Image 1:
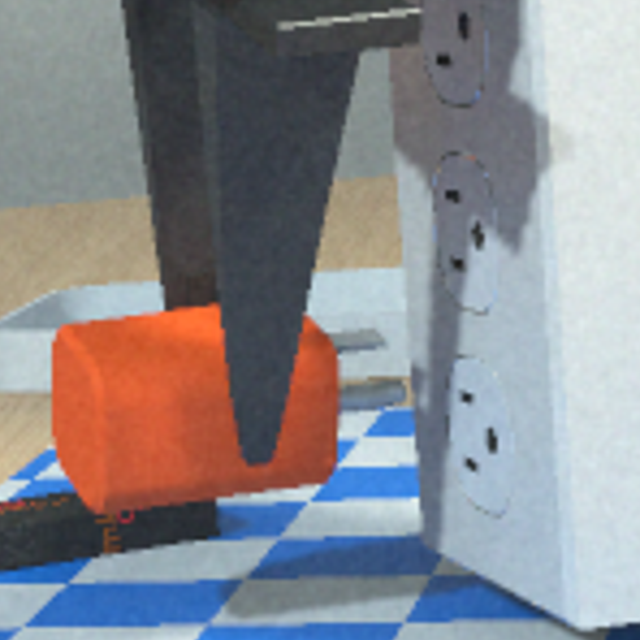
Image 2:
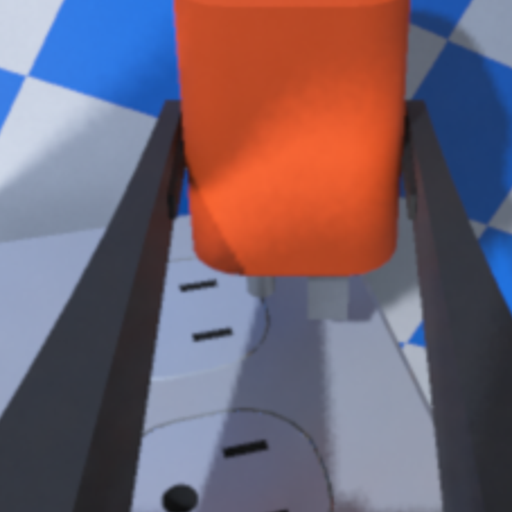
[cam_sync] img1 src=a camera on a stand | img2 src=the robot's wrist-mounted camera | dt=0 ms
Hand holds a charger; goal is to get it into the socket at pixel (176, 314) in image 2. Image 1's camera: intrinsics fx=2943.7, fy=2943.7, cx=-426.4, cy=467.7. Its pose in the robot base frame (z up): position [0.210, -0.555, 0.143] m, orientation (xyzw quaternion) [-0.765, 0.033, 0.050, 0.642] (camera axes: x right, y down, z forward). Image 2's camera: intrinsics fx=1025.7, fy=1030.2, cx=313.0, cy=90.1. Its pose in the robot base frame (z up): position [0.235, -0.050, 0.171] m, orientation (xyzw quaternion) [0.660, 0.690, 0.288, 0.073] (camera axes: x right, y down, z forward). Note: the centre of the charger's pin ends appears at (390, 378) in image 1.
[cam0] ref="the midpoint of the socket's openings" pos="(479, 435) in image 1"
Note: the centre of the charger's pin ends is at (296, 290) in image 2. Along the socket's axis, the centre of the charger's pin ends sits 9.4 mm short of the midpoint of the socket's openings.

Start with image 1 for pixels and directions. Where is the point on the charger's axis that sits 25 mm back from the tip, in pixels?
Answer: (262, 395)

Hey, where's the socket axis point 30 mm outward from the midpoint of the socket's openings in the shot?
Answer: (319, 456)

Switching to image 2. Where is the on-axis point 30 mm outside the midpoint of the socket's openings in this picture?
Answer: (170, 171)

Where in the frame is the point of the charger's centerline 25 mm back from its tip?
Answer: (295, 167)

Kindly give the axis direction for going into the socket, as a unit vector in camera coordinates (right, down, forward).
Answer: [-0.04, 0.86, 0.51]

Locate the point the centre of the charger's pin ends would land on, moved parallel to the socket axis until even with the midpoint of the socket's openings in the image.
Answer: (295, 332)

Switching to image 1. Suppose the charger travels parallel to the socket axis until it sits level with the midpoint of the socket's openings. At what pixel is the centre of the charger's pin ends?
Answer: (438, 372)

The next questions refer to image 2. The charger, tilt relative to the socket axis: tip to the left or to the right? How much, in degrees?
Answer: Right, 2°

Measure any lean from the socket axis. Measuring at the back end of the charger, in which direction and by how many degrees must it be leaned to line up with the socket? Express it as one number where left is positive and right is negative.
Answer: -2°

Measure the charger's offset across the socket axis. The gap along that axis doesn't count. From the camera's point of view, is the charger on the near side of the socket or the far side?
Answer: The near side.

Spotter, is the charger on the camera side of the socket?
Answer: Yes

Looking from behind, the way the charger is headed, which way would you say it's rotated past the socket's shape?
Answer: Clockwise.

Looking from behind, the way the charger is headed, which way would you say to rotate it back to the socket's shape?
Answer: Counterclockwise.

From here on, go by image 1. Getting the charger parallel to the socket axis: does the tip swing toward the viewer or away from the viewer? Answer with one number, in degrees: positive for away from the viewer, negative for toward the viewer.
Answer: -2

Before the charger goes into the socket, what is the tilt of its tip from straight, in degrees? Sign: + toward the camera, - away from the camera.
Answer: -2°
